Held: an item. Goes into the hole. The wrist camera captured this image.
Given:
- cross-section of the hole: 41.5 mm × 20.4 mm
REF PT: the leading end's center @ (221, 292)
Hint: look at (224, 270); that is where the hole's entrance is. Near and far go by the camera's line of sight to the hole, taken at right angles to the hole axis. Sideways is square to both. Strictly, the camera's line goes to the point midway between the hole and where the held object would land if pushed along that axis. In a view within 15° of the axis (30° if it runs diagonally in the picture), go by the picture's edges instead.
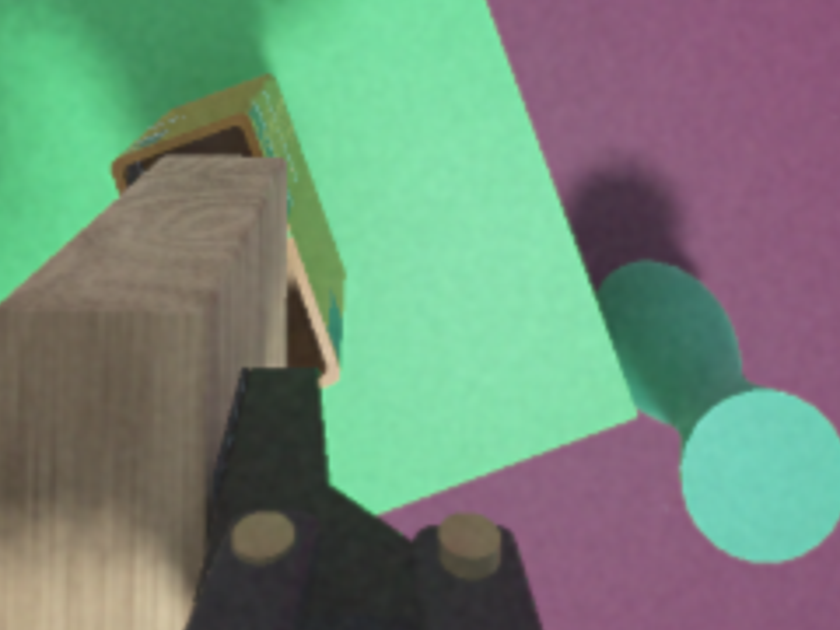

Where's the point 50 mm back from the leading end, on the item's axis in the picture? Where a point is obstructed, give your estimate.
(114, 506)
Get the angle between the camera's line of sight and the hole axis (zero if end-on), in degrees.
23°
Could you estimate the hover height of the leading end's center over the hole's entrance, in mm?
4.7 mm
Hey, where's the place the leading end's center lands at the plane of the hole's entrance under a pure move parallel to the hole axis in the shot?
(226, 279)
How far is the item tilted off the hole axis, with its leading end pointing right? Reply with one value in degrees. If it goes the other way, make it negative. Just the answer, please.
2
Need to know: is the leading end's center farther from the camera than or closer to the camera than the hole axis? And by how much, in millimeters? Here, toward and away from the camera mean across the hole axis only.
Farther, 1.2 mm
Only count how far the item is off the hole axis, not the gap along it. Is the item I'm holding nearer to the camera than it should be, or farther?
It's farther than it should be.
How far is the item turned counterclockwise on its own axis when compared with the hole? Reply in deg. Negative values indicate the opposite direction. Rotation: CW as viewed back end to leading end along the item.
-20
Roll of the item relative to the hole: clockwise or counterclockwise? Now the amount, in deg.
Clockwise, 20°
